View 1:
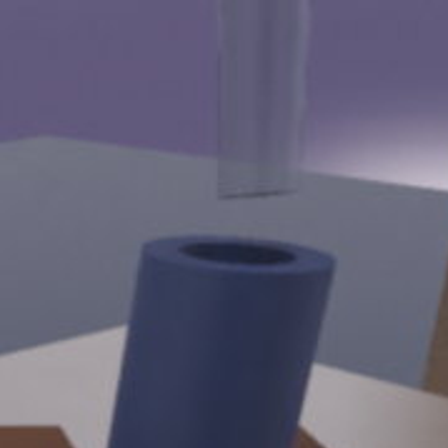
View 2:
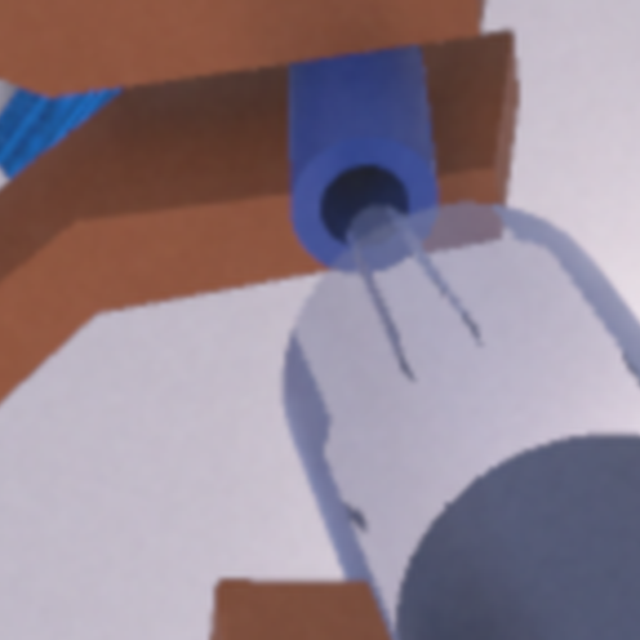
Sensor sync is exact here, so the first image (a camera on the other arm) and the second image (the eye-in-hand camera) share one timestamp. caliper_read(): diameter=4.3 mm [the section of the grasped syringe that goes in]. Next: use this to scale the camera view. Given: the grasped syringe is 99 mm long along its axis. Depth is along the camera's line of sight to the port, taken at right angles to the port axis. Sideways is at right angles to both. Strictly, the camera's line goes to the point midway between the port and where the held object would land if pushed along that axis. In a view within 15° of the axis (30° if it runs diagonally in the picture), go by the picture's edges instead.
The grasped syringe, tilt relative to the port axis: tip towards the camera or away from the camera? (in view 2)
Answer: Away
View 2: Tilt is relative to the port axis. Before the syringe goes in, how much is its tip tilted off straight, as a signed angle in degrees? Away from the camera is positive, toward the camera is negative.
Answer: +6°
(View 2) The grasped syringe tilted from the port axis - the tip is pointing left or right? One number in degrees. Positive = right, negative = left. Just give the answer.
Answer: -9
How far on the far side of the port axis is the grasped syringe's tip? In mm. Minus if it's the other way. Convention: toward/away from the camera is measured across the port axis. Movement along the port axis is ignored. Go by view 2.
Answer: 1
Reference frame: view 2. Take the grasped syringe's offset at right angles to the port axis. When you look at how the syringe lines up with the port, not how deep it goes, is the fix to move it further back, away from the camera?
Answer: No
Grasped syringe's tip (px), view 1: (257, 194)
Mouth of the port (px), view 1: (236, 253)
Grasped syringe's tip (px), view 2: (376, 235)
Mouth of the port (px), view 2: (364, 206)
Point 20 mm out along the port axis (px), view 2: (375, 374)
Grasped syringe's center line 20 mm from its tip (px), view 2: (445, 360)
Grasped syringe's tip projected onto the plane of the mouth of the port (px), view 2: (375, 215)
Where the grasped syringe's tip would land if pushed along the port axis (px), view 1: (246, 250)
